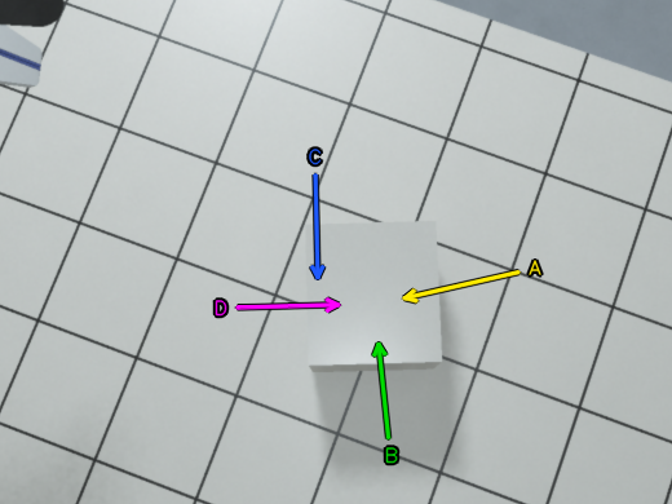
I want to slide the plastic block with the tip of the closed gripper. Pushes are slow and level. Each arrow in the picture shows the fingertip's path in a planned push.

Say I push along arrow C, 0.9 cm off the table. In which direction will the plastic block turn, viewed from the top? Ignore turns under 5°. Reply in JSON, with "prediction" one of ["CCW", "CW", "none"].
{"prediction": "CCW"}
